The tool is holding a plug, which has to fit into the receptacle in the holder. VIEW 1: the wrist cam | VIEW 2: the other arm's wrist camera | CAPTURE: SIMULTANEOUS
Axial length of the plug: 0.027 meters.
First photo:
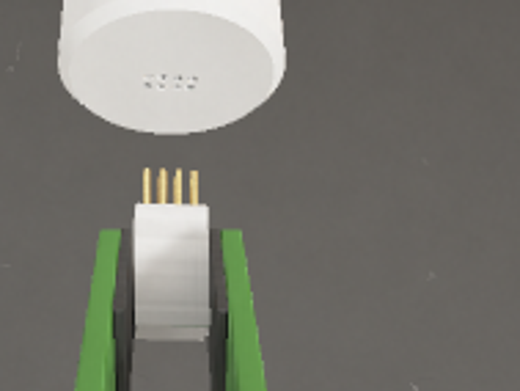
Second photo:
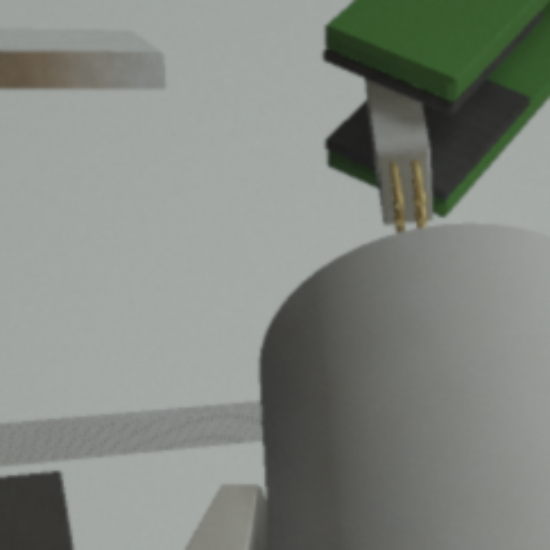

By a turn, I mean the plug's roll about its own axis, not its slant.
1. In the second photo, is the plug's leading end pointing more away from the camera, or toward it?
toward
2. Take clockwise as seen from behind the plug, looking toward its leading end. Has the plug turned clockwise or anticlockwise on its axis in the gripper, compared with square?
clockwise
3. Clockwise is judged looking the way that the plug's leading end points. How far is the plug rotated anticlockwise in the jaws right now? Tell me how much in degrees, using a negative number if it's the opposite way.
-5
